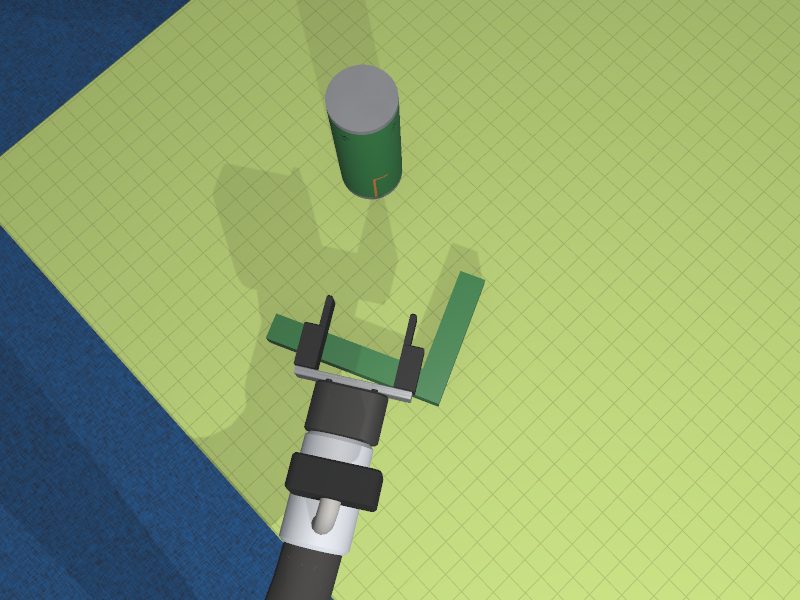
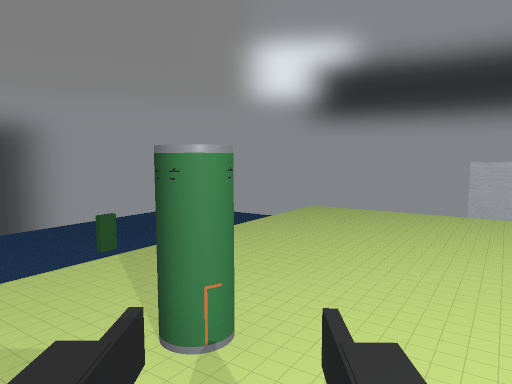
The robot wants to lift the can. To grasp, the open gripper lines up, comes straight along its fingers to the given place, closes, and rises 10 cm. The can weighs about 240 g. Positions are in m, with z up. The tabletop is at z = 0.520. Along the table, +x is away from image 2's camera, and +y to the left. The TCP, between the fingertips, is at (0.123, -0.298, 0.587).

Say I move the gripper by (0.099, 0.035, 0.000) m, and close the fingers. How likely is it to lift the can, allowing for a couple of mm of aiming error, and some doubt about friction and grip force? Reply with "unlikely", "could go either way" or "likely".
unlikely

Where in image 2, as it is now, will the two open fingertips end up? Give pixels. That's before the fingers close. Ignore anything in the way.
(136, 256) and (233, 256)

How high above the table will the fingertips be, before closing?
0.067 m
